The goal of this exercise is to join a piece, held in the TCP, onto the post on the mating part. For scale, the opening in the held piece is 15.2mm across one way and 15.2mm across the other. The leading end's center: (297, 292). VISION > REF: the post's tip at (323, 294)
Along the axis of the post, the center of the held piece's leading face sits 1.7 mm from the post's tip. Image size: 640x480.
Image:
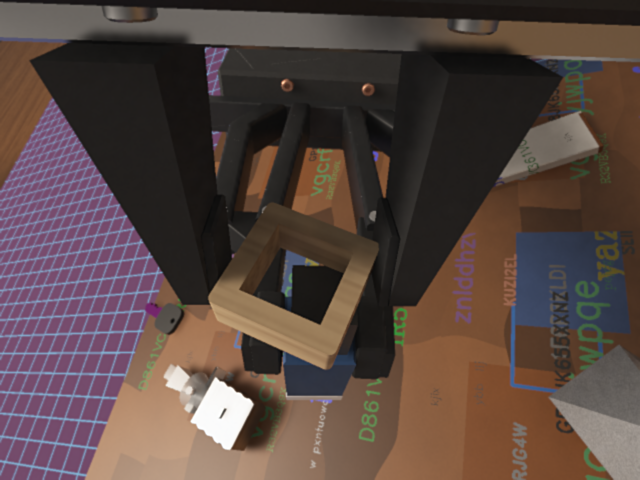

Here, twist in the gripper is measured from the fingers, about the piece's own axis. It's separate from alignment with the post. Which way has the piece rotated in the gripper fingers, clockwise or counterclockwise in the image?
Clockwise
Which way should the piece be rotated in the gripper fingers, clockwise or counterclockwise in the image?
Counterclockwise
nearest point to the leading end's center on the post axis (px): (324, 290)
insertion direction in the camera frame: [-0.04, 0.52, 0.85]
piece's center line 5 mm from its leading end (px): (298, 280)
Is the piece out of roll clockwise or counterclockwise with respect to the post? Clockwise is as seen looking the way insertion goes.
clockwise
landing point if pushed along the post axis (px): (297, 295)
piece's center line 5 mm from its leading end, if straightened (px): (297, 280)
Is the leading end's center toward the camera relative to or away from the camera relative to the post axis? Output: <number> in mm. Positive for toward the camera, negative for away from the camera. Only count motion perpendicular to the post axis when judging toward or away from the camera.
0.6
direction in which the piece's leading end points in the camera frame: [-0.05, 0.54, 0.84]
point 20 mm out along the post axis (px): (330, 242)
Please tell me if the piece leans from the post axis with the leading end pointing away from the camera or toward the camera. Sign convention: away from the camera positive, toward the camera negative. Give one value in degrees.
-1
